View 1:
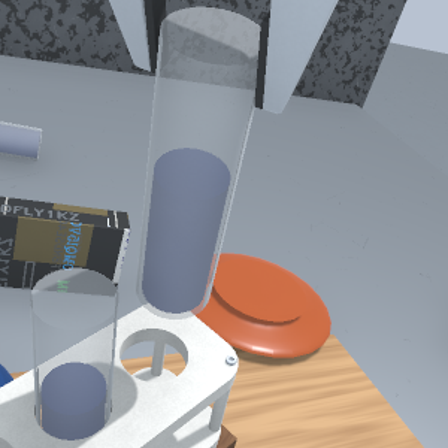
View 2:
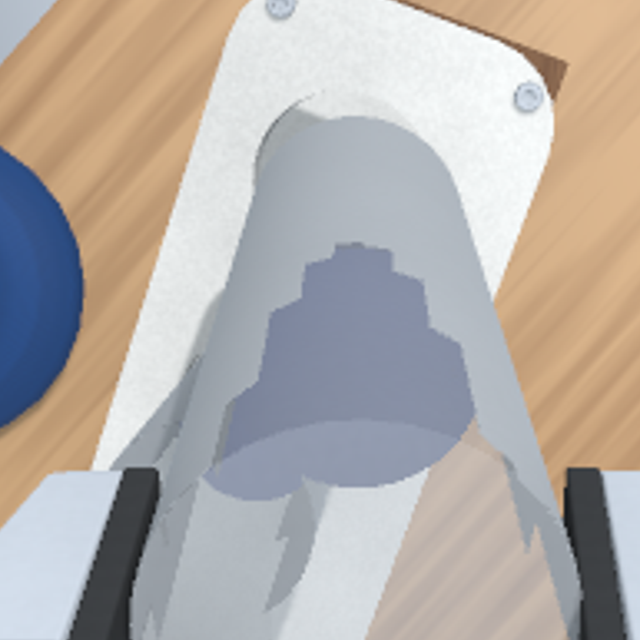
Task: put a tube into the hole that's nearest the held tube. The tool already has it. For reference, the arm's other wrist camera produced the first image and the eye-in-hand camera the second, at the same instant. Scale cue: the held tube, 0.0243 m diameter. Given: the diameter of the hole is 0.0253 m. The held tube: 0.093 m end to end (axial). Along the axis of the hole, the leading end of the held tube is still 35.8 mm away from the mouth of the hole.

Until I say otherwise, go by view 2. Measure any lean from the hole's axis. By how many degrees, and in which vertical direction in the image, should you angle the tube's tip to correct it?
7° down

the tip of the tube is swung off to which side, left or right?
left

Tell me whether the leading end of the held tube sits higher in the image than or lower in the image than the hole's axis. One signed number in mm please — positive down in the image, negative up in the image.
1.4

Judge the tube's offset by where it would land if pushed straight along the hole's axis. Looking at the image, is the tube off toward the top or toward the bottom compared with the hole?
It's off toward the bottom of the image.

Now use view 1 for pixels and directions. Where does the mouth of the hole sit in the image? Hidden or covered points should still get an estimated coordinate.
(154,354)

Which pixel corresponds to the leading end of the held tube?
(173,290)

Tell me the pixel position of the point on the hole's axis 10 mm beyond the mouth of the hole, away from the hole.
(156,335)

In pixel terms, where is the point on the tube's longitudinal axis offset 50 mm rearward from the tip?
(191,177)

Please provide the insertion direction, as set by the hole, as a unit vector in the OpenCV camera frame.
[-0.14, 0.77, 0.62]

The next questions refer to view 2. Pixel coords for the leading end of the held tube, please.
(356,220)

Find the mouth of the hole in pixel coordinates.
(342,182)

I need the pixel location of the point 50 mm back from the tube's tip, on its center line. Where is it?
(357,365)

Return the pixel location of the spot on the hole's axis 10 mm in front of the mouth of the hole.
(337,189)

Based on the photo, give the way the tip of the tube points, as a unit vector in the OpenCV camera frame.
[-0.06, -0.37, 0.93]

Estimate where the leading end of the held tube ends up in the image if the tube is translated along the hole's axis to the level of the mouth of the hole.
(372,192)

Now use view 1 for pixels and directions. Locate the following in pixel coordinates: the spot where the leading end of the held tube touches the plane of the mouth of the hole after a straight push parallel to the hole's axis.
(162,361)
